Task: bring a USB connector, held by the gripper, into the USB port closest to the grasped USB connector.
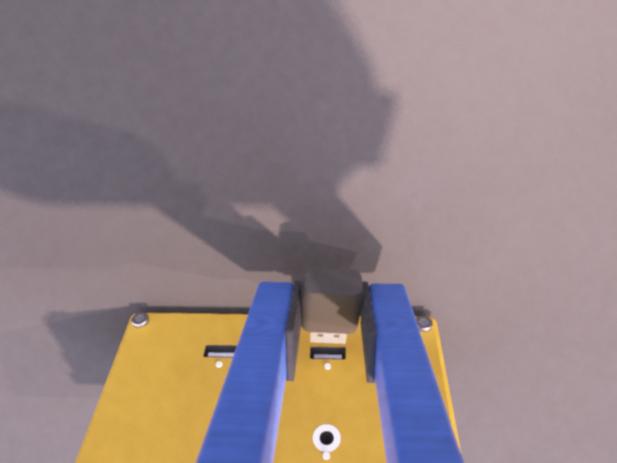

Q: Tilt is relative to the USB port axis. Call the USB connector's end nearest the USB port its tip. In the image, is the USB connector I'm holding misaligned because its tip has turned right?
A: No
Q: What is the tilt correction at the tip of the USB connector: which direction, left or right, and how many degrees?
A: Right, 3°
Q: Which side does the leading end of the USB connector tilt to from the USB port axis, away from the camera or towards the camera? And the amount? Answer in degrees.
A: 9° away
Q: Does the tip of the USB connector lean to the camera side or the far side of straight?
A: It leans to the far side, by 9°.
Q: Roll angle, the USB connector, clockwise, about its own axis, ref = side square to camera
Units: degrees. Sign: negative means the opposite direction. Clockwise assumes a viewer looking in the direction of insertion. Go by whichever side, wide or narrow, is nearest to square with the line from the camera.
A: -5
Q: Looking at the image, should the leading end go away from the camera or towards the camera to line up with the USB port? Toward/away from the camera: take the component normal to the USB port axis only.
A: towards
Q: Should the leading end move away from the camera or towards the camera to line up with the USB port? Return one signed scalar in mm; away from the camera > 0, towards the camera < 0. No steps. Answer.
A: -1.2
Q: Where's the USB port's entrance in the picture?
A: (327, 352)
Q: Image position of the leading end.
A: (327, 337)
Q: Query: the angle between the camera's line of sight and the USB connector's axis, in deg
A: 26
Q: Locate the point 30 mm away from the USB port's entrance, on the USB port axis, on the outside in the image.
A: (327, 297)
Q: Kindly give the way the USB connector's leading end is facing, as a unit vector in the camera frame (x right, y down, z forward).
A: [-0.01, 0.62, 0.79]
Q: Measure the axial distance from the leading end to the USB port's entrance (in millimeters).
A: 7.7
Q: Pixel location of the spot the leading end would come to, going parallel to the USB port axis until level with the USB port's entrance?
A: (327, 350)
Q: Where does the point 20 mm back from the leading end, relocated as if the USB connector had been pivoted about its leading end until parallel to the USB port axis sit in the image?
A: (327, 299)
